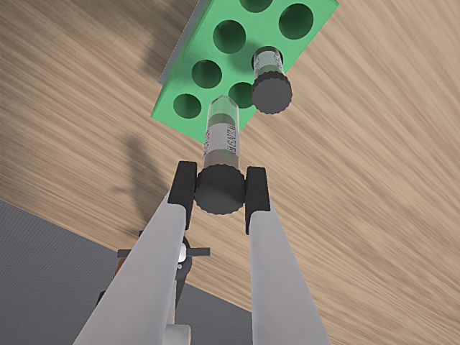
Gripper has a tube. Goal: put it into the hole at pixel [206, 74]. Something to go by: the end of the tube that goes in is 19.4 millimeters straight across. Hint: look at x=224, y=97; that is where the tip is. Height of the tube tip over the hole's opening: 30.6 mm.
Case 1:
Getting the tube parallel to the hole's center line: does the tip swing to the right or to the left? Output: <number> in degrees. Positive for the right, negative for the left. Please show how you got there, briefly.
Tip at x=224, y=97
50 mm back along its center line: x=222, y=141
If it were straight, that would be at x=220, y=141
The difference has a component of 2.3 px to the right
At about 1.79 px/mm, that's 2.3 / 1.79 = 1.3 mm
Its tail end leans asin(1.3 / 50) = 1° that way, so its tip points to the left
So: 1

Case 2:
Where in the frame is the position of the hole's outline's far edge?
x=205, y=88

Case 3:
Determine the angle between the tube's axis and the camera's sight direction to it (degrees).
29°

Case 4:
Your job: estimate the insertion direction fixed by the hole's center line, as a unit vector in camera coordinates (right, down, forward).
[0.03, -0.66, 0.75]

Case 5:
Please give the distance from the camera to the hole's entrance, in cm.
25.0 cm

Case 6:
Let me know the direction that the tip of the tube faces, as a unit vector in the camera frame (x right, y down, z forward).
[0.01, -0.67, 0.74]

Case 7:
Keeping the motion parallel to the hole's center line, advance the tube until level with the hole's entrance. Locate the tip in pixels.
x=225, y=77

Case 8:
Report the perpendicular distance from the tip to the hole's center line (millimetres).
14.3 mm

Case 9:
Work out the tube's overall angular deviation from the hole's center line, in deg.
1°
